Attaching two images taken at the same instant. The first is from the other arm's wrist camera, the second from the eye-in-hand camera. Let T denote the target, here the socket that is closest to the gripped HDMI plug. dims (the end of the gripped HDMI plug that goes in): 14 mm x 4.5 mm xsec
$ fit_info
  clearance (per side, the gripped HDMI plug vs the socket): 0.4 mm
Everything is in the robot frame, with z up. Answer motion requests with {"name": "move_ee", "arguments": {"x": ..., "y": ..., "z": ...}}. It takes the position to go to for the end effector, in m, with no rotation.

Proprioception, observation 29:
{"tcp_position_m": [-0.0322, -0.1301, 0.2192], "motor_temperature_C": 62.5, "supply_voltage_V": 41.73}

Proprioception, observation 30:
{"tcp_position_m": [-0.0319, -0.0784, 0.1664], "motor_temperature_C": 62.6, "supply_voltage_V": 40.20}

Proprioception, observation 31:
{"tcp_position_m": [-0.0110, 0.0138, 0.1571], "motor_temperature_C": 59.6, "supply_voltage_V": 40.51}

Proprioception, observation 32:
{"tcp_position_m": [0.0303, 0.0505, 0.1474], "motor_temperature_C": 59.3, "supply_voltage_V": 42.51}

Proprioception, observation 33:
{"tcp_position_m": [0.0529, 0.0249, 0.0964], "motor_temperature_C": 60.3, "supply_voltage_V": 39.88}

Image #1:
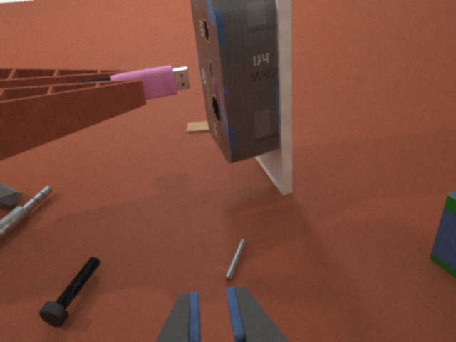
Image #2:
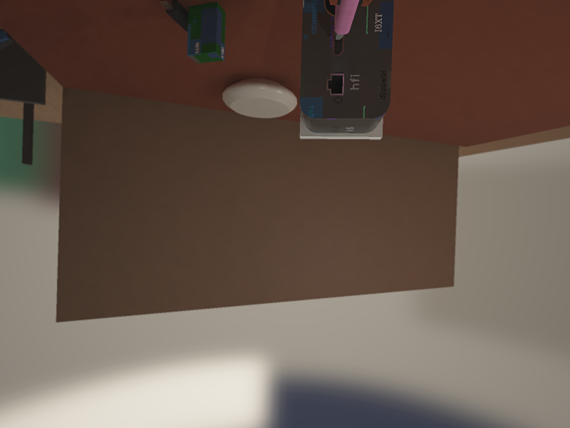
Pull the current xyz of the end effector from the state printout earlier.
[0.0529, 0.0249, 0.0964]

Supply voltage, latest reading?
39.88 V
